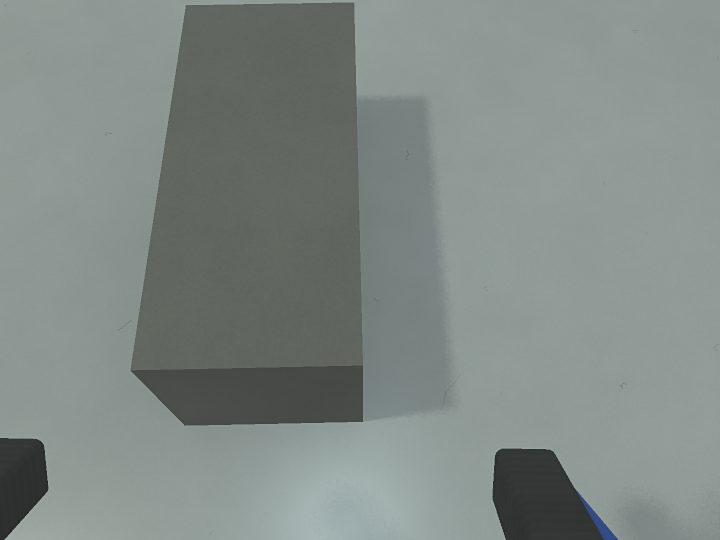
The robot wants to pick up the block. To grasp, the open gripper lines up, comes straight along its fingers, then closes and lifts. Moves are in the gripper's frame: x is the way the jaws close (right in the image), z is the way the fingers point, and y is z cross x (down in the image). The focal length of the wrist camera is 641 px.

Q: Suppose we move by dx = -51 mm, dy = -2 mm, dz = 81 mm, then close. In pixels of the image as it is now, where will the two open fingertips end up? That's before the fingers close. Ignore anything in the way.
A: (8, 305) and (253, 309)

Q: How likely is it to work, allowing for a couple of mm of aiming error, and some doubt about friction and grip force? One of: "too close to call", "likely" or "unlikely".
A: unlikely

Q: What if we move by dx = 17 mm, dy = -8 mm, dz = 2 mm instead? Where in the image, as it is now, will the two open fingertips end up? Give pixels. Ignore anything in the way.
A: (157, 412) and (602, 420)

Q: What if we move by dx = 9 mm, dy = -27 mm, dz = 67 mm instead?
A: (208, 226) and (485, 230)

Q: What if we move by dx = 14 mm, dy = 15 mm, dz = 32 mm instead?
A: (197, 454) and (527, 461)

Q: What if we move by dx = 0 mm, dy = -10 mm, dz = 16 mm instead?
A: (88, 368) and (478, 376)

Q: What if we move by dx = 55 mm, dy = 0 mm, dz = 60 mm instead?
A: (391, 345) and (673, 350)
